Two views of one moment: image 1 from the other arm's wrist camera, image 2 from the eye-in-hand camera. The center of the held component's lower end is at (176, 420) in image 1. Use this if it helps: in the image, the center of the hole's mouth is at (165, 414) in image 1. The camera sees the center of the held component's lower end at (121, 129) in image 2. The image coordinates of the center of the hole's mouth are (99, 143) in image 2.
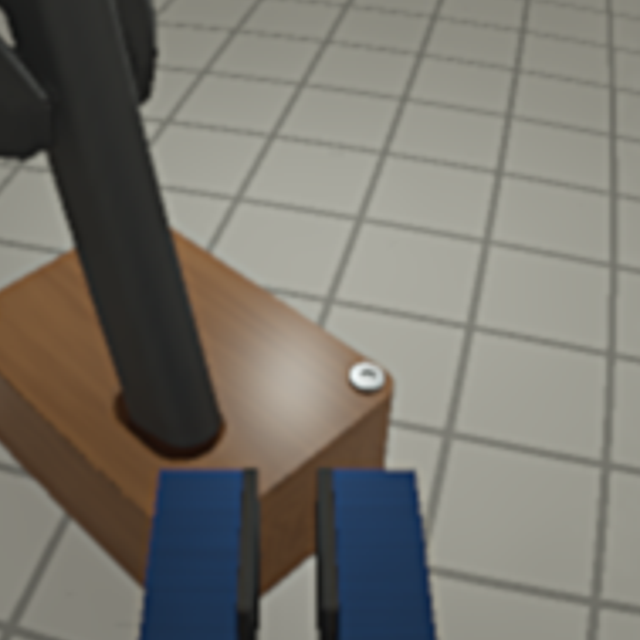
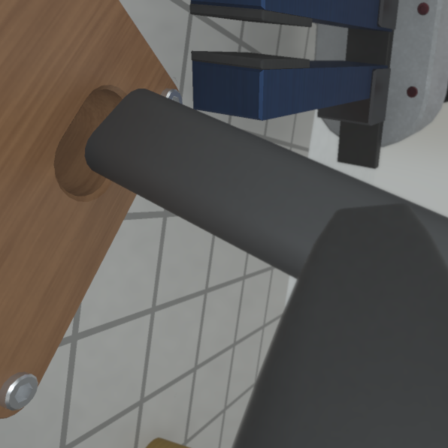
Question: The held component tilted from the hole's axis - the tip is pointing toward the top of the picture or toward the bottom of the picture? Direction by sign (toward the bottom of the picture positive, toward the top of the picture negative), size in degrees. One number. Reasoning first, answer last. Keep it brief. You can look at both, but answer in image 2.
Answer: Tip at (121, 129)
30 mm back along its center line: (228, 181)
If it were straight, that would be at (246, 150)
The difference has a component of 33.2 px toward the bottom of the picture
At about 5.06 px/mm, that's 33.2 / 5.06 = 6.6 mm
Its rear end leans asin(6.6 / 30) = 13° that way, so its tip points toward the top of the picture
Answer: -13
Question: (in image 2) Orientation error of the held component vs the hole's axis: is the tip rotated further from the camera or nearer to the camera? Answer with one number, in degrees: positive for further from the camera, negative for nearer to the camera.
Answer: 7
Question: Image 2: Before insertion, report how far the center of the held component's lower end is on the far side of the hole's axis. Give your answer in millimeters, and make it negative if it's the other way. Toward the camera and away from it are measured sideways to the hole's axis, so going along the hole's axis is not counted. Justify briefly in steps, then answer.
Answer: Image 2: tip at (121, 129), hole at (99, 143)
Image 1: tip at (176, 420), hole at (165, 414)
Let g be the gap along the axis, d the offset away from image 2's camera, and s the offset downward in image 2
s ≈ -3.6 mm
In image 2 it looks 3.8 mm out along the axis: 0.74 g + 0.67 d + 0.01 s = 3.8
In image 1 it looks -1.4 mm out along the axis: 0.67 g - 0.66 d + 0.33 s = -1.4
Solving: g = 2.5 mm, d = 2.9 mm
Answer: 2.9
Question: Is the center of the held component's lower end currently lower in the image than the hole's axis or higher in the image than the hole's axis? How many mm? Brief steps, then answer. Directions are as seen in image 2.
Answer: Tip at (121, 129), hole at (99, 143)
Gap along the axis ≈ 2.5 mm
Pushed straight in, it lands at (111, 128)
Its miss has a component of 16.8 px toward the top of the picture
Scale that way ≈ 4.69 px/mm
Offset = 16.8 / 4.69 = 3.6 mm
Answer: 3.6 mm higher
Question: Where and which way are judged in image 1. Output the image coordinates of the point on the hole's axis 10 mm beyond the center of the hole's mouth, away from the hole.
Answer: (160, 378)
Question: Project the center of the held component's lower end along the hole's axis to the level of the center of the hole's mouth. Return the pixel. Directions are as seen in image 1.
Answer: (177, 429)
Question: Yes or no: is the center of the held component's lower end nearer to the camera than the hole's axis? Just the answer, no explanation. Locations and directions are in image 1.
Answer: Yes
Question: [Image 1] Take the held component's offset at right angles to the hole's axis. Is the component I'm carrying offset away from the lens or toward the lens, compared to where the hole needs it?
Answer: It's offset toward the lens.
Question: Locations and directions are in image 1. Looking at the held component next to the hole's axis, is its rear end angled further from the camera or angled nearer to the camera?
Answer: Further
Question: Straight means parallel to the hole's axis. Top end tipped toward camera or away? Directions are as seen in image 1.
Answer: away
